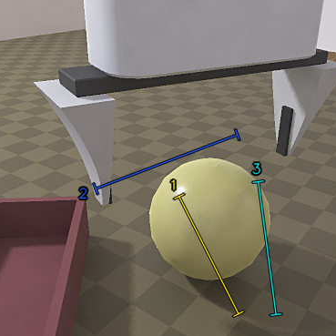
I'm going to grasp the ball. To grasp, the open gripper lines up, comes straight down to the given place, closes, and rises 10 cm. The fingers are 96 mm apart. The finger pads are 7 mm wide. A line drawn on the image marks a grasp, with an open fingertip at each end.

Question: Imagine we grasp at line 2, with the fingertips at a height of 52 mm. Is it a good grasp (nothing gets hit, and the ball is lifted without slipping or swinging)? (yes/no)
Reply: no
